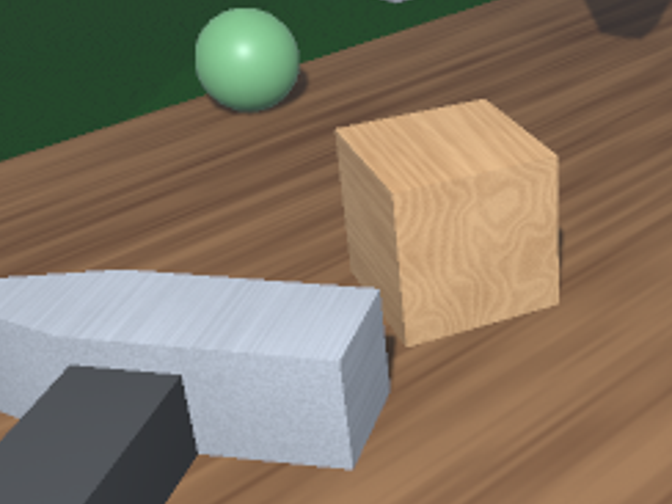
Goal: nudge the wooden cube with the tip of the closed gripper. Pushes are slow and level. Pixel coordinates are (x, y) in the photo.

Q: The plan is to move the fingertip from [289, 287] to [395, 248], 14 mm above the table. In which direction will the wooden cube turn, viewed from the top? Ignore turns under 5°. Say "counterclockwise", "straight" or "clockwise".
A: clockwise
